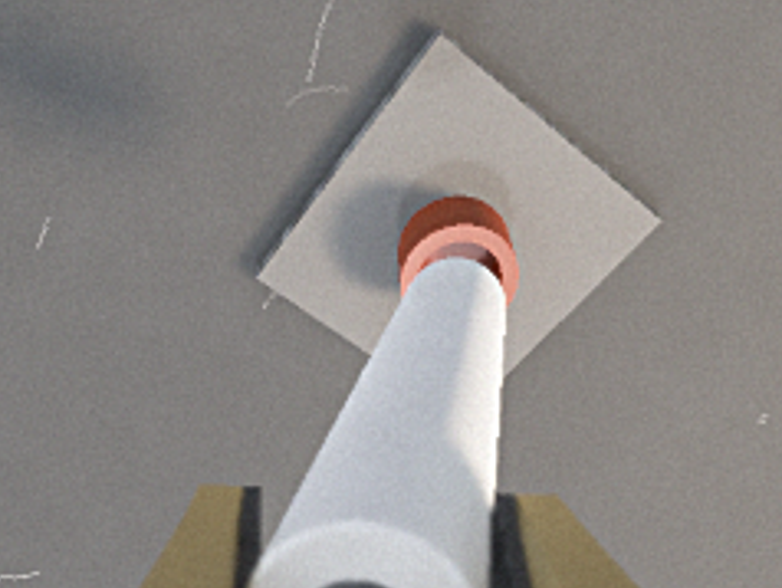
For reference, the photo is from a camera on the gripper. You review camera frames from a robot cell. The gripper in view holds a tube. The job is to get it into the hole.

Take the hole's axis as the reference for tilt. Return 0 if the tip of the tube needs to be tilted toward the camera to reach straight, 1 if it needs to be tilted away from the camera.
0
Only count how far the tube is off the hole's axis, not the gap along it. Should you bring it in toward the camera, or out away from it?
Out away from it
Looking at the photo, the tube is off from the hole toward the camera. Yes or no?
Yes
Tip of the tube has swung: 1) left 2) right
2
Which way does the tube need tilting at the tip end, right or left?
Left
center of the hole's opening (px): [459, 281]
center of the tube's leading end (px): [453, 309]
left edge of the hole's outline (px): [417, 291]
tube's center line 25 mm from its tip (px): [444, 339]
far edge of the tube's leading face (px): [461, 358]
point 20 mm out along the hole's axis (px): [467, 325]
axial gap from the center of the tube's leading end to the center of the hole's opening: 42.3 mm
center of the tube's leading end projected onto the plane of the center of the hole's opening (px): [437, 216]
